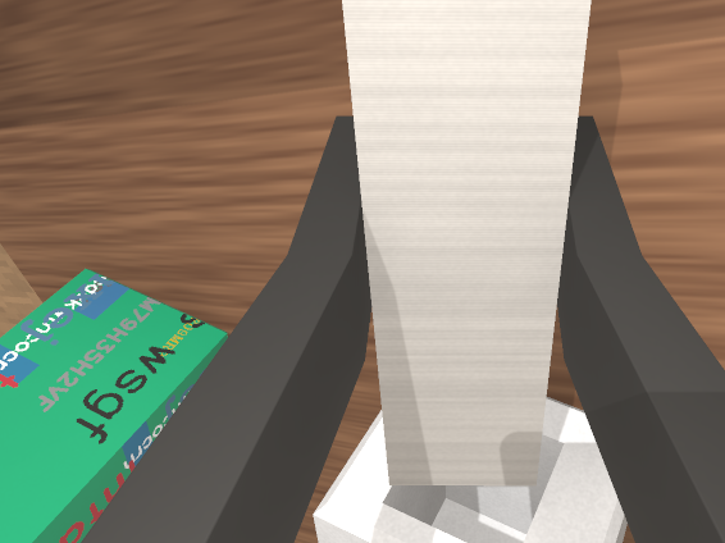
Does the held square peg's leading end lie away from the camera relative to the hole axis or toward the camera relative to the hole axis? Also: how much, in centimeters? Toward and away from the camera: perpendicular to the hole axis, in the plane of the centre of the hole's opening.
0.36 cm away
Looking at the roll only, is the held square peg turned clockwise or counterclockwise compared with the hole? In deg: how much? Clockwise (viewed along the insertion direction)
25 deg counterclockwise
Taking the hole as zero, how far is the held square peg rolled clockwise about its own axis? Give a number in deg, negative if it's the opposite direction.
-25
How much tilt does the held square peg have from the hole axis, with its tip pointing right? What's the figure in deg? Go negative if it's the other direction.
0
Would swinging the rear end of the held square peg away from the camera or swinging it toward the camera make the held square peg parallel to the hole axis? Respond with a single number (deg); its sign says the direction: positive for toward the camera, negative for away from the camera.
-1
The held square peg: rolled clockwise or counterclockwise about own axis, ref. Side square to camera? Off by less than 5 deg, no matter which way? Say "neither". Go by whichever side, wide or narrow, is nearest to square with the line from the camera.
neither
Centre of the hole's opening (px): (476, 472)
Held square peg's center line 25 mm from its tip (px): (463, 337)
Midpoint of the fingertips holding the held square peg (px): (464, 168)
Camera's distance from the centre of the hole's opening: 16.8 cm
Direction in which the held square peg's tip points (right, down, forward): [-0.01, 0.80, 0.60]
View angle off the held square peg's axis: 34 deg
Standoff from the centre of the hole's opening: 1.14 cm
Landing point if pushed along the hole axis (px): (462, 455)
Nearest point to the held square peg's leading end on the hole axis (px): (477, 437)
